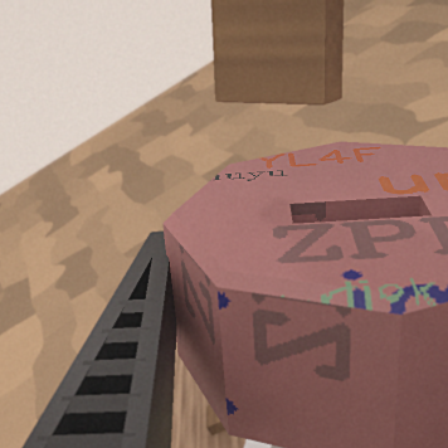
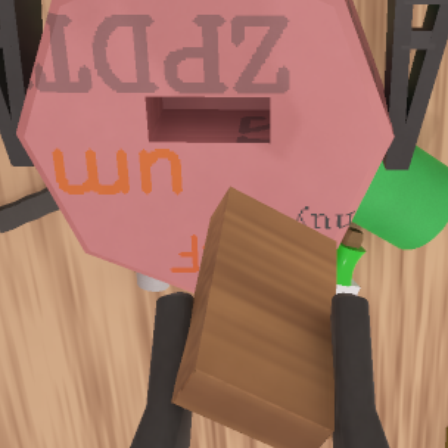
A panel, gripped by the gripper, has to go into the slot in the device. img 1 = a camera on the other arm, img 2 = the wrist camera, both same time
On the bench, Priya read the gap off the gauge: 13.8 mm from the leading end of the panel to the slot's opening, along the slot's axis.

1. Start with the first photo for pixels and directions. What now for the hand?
Swing the panel's rear end 7.4° towards the camera, pivoting on its leading end. Twist it 30.1° counterclockwise, as seen from its rear end. Shift the panel 12.1 mm right and 11.4 mm towards the camera. Then slide it straight in.
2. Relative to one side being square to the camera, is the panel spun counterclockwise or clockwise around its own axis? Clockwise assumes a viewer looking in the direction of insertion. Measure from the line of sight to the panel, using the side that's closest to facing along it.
Clockwise
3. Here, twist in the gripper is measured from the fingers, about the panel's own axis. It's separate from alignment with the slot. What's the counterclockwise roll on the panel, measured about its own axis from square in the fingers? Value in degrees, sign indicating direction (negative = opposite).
-29.4
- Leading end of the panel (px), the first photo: (277, 100)
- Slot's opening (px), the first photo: (358, 209)
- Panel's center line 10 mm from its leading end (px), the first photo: (276, 32)
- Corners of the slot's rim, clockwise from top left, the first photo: (289, 203), (420, 195), (432, 215), (292, 223)
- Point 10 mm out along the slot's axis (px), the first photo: (359, 144)
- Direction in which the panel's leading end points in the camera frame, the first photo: [0.06, 0.92, 0.38]
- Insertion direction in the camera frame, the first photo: [0.09, 0.87, 0.49]
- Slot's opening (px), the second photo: (208, 120)
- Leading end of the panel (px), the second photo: (274, 229)
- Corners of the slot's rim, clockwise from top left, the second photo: (145, 96), (270, 97), (270, 143), (148, 142)
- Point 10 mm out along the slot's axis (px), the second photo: (201, 142)
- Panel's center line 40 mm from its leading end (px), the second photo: (253, 411)
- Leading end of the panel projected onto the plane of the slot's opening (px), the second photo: (277, 192)
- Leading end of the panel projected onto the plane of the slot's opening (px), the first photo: (279, 184)
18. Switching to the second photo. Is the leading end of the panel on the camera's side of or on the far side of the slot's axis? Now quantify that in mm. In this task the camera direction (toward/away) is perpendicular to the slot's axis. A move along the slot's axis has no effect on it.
Far side, 10.1 mm
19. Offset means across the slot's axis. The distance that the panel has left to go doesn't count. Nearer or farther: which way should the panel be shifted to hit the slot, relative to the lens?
Nearer
